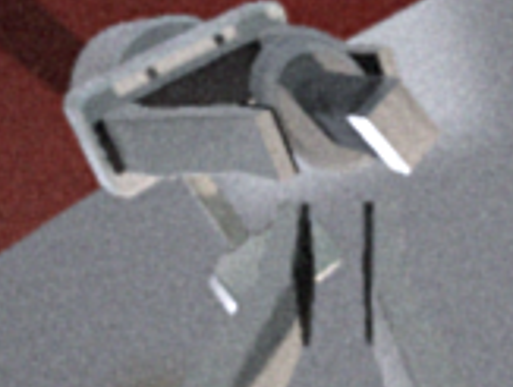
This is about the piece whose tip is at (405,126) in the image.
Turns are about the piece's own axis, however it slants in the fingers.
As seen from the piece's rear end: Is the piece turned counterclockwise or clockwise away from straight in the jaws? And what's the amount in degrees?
Clockwise, 21 degrees
